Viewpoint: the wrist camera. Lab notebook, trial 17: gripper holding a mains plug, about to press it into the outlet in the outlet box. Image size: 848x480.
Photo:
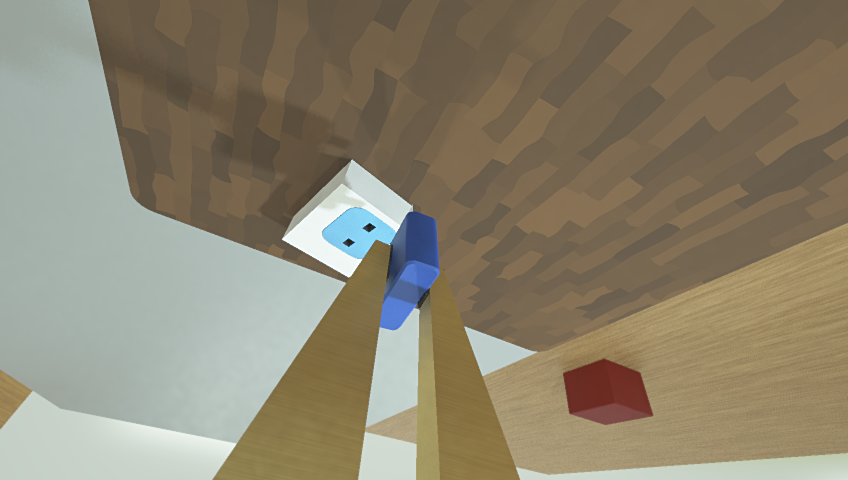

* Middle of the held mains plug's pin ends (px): (405, 225)
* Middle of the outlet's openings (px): (358, 235)
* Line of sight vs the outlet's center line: 51 deg
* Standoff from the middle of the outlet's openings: 18.9 mm
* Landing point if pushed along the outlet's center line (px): (410, 200)
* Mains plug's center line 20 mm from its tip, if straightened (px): (398, 256)

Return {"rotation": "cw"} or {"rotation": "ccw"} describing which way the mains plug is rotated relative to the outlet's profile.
{"rotation": "ccw"}

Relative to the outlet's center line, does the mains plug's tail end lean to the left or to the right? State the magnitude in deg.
5 deg right

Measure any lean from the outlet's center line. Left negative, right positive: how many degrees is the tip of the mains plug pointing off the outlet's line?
-5°

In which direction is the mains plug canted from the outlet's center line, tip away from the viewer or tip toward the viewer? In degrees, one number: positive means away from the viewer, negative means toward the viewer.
9

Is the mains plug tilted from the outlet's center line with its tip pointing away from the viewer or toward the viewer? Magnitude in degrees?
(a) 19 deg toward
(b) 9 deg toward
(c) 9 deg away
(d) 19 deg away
c

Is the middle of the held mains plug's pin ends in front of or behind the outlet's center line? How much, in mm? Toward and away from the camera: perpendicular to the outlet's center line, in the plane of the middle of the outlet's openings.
40.4 mm in front

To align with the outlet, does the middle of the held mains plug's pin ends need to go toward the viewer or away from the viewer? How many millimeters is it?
40.4 mm away
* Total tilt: 10 deg
